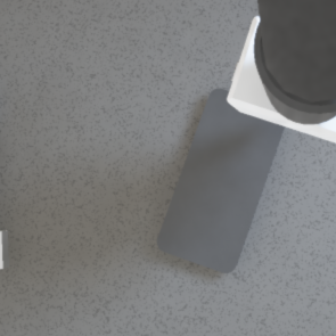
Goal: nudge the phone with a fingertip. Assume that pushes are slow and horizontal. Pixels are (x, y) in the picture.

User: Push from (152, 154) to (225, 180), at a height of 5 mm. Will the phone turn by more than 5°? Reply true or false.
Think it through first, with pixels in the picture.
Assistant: In the picture, it goes mostly right.
The center of mass is at (223, 179).
The push's line passes through the center of mass.
Pushing right, through the center of mass, slides it with almost no turn.
Answer: false
